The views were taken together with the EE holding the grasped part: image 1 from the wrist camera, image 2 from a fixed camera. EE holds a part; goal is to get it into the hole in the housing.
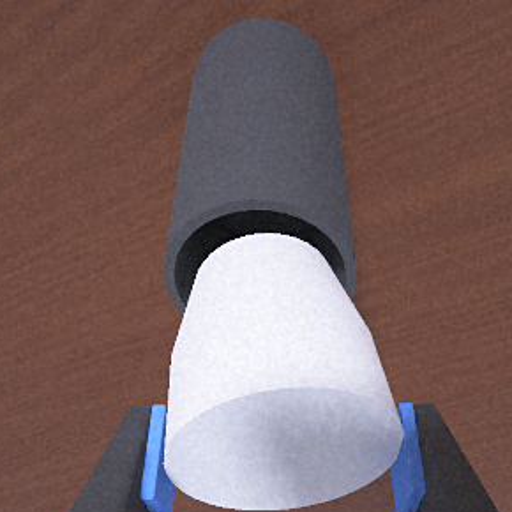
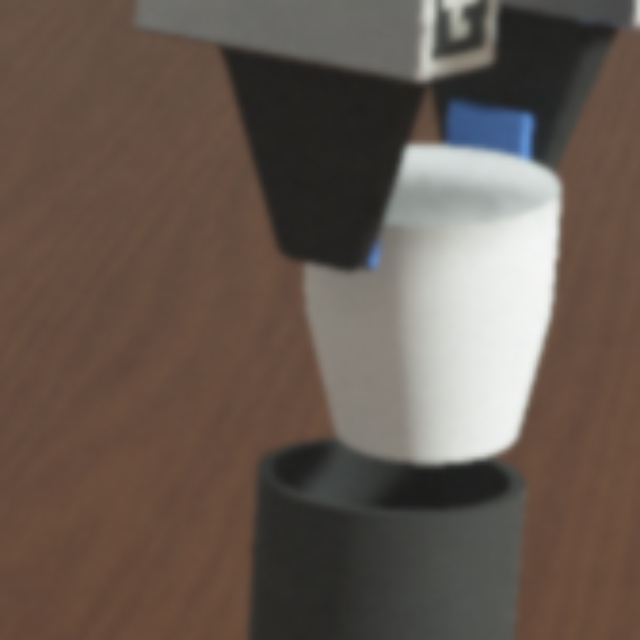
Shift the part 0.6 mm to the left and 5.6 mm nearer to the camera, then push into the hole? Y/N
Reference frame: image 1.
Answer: No. That move goes the wrong way. Swing the part's back end 6° to the left, pivoting on its leading end. Move the part 0.6 mm to the left and 5.6 mm further from the camera. Then push it straight in.
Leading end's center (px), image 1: (264, 290)
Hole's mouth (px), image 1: (261, 283)
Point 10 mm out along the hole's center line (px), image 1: (260, 322)
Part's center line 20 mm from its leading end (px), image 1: (276, 381)
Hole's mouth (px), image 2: (391, 474)
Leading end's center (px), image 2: (425, 429)
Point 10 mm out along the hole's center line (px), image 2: (396, 403)
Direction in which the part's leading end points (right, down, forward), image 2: [0.00, 0.92, 0.40]
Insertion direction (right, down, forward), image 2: [-0.05, 0.94, 0.32]
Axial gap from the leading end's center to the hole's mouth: 7.7 mm
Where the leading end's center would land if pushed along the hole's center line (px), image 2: (421, 484)
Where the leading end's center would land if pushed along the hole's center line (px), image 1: (264, 260)
